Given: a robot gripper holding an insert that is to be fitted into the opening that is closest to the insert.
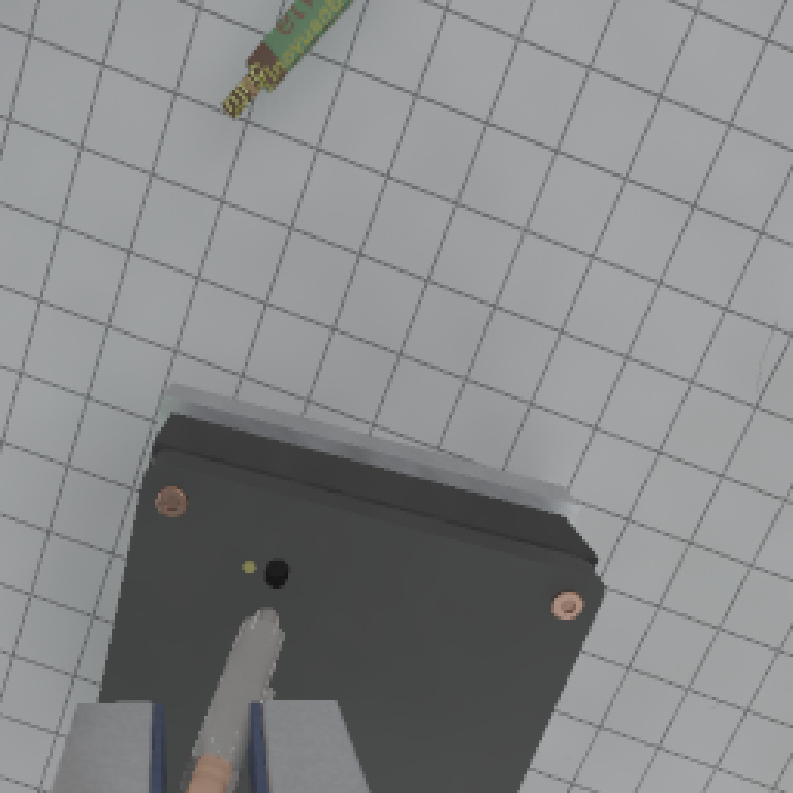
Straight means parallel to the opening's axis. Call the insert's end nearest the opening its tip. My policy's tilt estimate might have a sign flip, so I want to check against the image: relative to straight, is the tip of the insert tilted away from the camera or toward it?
The tip is tilted toward the camera.
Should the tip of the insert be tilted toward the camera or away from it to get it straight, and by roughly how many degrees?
Away from the camera, 12°
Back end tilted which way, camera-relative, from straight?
Away from the camera.
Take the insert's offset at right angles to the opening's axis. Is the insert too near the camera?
Yes
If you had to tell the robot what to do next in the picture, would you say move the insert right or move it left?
I'd say move it right.
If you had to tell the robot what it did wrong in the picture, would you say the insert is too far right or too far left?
I'd say it's too far left.
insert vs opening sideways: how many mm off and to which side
0.9 mm, left
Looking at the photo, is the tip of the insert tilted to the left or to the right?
To the right.
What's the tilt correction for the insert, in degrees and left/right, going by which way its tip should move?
7° left
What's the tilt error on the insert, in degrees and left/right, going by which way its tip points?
7° right
